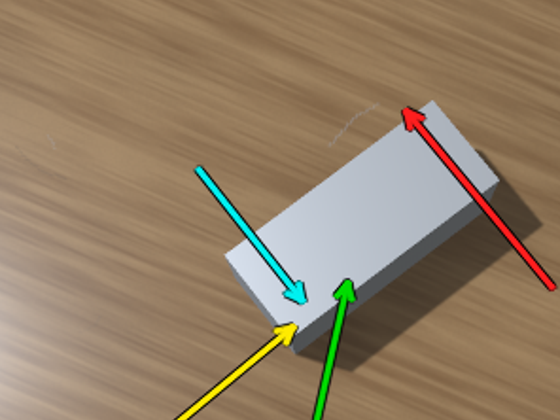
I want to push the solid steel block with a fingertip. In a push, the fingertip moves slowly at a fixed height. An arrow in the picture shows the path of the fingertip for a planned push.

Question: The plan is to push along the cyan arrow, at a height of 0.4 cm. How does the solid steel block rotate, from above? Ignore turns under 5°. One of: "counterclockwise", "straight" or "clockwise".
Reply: counterclockwise
